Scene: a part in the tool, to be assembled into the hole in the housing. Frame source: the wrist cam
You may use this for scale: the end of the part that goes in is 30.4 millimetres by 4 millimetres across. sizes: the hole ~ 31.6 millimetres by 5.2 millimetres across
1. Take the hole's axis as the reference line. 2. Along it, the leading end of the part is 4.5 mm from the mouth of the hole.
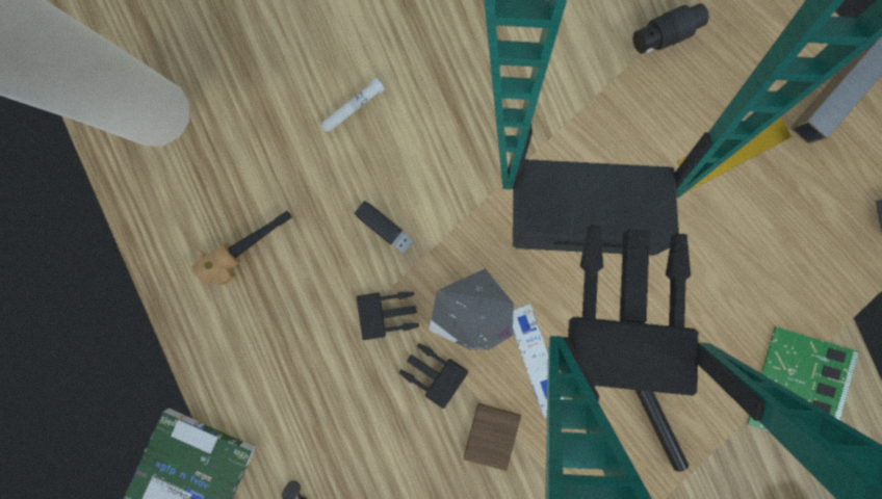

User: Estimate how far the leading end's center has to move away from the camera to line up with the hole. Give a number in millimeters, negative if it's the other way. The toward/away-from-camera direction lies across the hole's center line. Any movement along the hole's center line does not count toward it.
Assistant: +31.4
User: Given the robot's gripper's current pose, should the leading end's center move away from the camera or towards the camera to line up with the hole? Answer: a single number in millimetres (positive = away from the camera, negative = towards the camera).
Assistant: +31.4
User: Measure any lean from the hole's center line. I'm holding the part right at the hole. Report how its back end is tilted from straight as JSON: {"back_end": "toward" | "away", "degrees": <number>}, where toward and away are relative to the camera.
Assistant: {"back_end": "away", "degrees": 4}
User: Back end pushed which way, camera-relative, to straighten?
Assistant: Toward the camera.
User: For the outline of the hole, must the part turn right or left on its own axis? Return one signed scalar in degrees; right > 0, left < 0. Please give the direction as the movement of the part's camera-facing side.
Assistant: +1
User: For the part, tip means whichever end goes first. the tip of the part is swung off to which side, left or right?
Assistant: right
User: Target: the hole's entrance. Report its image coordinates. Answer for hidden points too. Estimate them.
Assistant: (598, 244)
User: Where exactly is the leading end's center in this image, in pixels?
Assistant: (636, 230)
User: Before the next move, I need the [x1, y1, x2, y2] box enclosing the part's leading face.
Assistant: [586, 224, 688, 236]
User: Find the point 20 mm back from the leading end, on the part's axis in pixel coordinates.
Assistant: (633, 300)
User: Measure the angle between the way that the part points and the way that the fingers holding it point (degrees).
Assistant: 67
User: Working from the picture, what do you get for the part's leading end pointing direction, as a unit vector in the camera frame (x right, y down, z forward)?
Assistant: [0.10, -0.98, 0.15]
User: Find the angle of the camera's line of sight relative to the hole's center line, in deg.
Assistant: 75
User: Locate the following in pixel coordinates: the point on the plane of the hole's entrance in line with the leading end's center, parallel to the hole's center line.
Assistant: (635, 215)
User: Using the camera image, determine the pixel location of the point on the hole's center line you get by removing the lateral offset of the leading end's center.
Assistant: (598, 257)
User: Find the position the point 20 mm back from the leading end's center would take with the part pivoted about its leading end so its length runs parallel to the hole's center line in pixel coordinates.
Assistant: (640, 300)
